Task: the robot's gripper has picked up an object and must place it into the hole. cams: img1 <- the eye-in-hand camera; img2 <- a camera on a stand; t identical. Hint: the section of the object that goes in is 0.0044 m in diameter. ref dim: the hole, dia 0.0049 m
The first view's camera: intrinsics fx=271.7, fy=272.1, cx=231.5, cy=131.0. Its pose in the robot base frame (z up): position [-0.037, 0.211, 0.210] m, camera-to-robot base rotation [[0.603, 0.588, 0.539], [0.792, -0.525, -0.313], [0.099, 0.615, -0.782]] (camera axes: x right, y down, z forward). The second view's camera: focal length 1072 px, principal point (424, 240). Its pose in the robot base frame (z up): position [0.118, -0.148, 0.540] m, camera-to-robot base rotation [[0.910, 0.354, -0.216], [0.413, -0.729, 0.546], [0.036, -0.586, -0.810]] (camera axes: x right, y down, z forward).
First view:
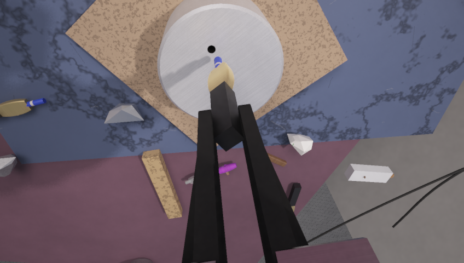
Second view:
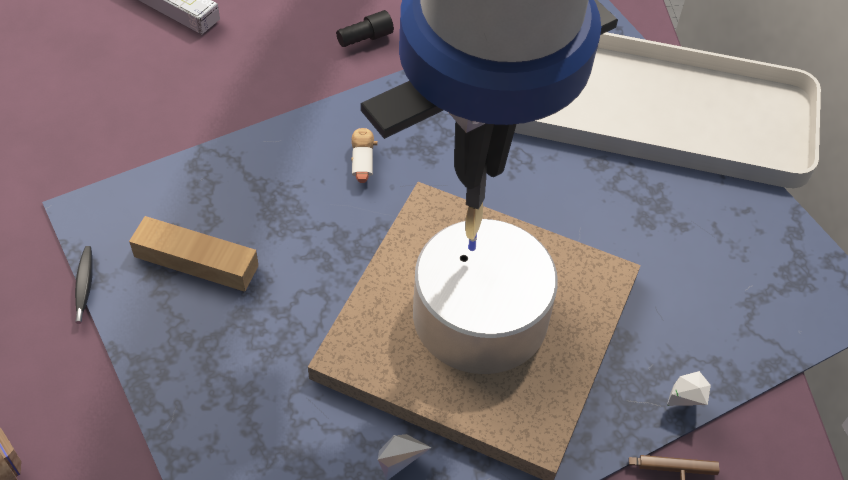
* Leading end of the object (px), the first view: (217, 60)
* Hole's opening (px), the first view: (211, 49)
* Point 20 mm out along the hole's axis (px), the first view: (213, 63)
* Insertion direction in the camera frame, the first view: [-0.10, -0.62, 0.78]
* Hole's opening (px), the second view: (463, 258)
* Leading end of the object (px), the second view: (472, 248)
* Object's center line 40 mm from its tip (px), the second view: (475, 200)
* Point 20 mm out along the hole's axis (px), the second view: (466, 237)
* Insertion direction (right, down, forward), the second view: [-0.04, 0.59, 0.81]
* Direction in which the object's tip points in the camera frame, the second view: [-0.01, 0.62, 0.78]
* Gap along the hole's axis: 0.0105 m
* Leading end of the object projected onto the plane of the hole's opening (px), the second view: (470, 259)
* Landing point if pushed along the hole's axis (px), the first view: (216, 52)
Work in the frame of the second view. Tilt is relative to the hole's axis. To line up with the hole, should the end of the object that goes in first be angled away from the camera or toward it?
away
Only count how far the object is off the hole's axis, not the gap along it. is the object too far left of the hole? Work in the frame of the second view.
no
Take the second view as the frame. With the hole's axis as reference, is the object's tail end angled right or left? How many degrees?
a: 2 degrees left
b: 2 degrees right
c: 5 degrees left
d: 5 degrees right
a
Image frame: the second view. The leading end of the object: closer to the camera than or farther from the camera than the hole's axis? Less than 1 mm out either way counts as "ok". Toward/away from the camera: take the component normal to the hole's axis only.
ok
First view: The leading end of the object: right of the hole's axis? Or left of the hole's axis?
Right
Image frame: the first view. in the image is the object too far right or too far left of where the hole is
too far right
